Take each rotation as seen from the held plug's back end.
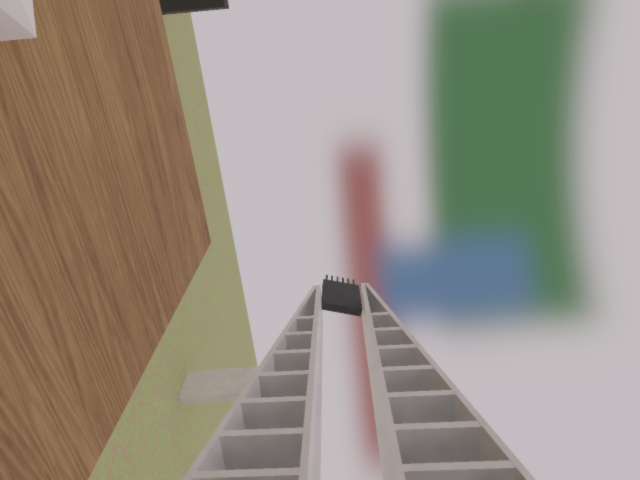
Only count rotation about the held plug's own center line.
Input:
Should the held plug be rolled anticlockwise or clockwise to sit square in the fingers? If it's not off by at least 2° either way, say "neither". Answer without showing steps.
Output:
anticlockwise
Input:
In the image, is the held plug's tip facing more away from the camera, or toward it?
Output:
away
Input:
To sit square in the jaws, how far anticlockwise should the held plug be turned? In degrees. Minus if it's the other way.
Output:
15
